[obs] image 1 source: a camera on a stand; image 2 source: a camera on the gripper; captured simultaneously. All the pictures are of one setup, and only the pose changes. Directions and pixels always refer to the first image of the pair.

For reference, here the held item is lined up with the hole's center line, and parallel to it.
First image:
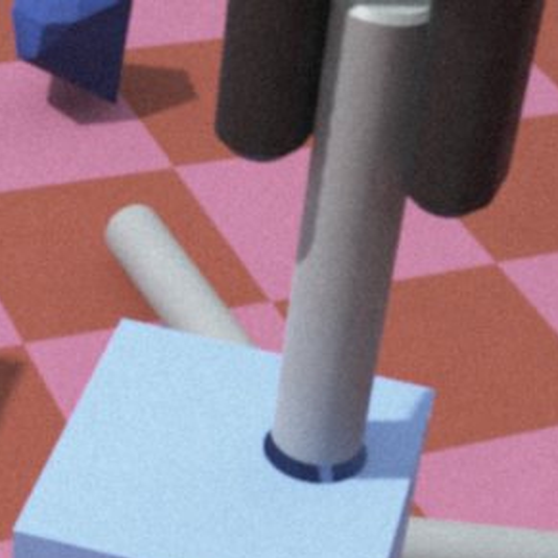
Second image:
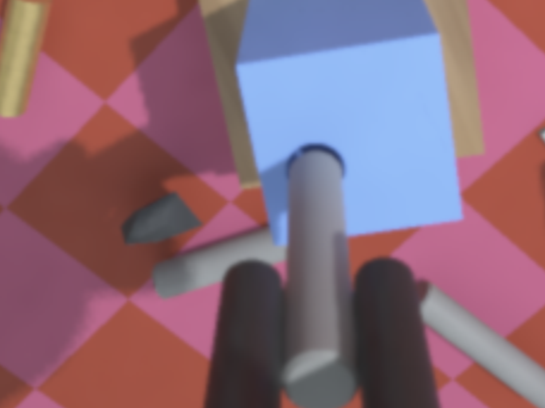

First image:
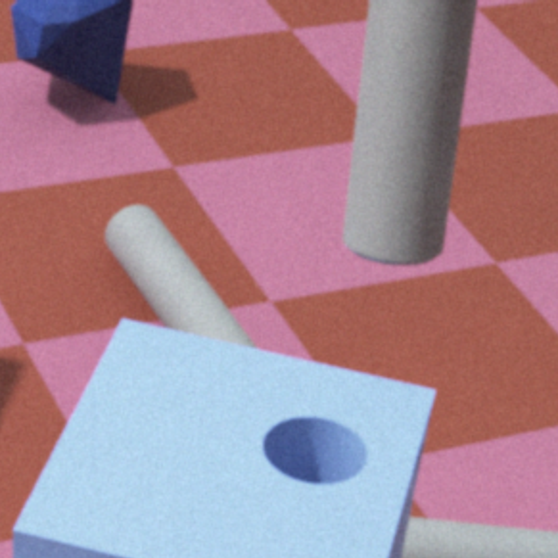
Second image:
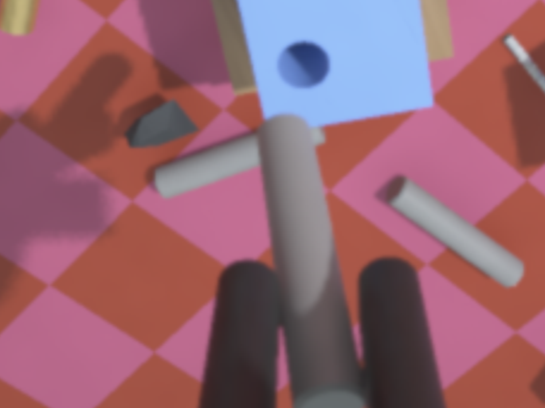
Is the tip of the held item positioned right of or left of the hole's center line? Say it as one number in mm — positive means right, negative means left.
4.6
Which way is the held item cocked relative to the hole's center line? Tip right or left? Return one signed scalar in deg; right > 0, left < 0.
3
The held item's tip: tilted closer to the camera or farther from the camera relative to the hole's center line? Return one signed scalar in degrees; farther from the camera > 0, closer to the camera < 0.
-13
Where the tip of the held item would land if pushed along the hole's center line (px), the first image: (353, 468)
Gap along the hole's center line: 29.2 mm

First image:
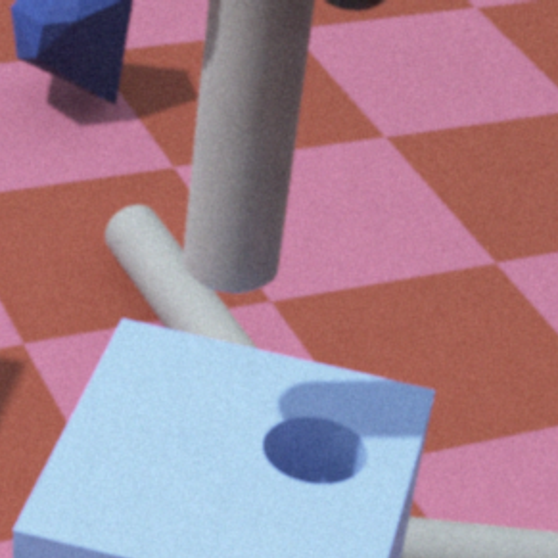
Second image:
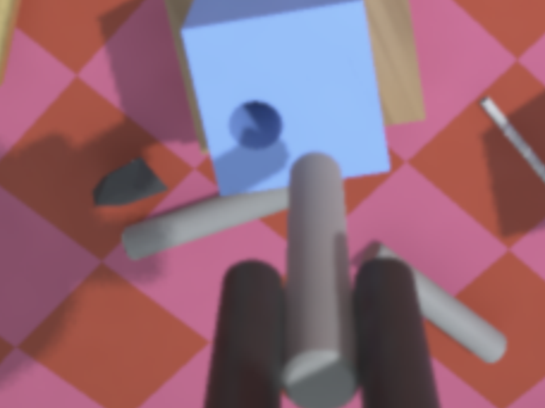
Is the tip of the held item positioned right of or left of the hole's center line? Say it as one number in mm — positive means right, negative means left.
-12.0
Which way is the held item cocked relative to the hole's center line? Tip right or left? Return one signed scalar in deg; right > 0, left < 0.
0
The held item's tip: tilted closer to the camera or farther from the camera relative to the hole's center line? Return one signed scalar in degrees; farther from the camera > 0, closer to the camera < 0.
0
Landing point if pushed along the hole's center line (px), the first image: (213, 411)
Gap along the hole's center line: 19.7 mm

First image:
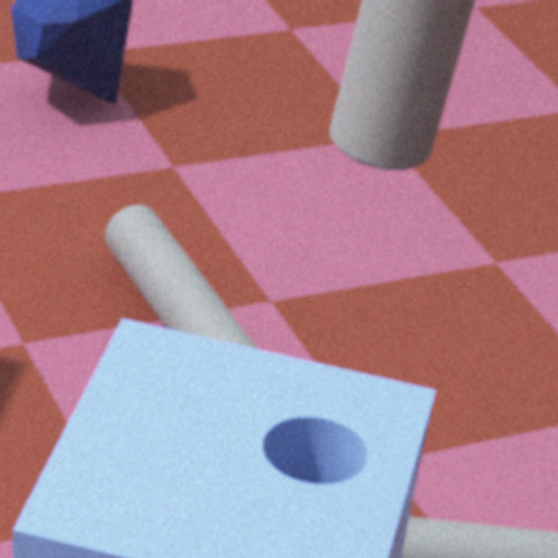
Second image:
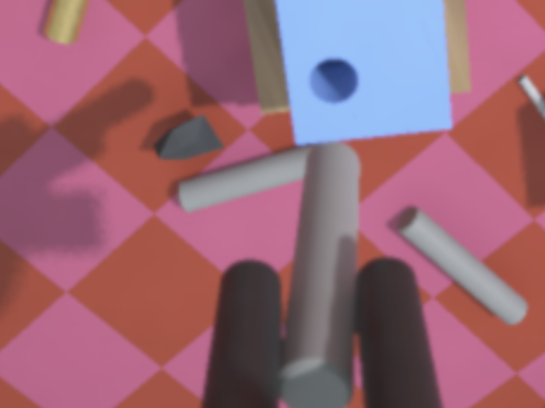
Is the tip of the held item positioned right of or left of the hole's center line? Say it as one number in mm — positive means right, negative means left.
1.5
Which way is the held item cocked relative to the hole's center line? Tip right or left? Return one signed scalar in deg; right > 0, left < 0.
-5
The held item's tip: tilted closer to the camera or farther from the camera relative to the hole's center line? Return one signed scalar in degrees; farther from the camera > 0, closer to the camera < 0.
-3
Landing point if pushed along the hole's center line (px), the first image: (327, 456)
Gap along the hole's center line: 40.1 mm

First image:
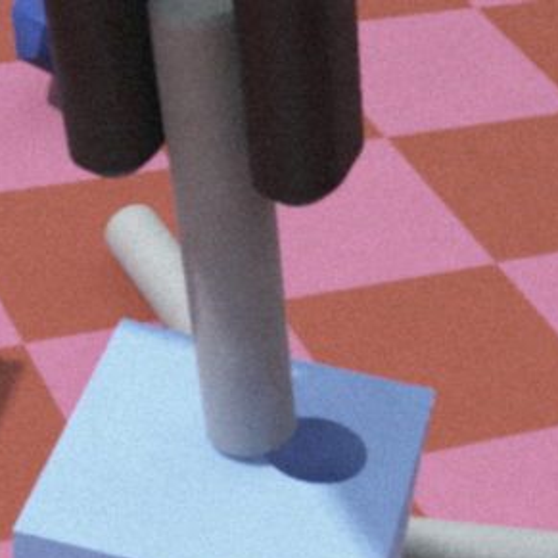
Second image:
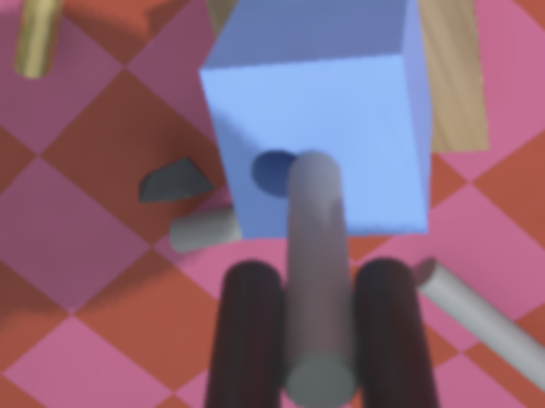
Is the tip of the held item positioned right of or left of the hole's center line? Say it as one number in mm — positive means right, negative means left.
-7.4
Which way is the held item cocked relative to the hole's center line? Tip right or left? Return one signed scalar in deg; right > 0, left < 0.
11
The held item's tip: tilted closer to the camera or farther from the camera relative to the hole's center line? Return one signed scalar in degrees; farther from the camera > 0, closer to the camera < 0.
4
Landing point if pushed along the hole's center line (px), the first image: (250, 437)
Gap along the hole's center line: 1.0 mm
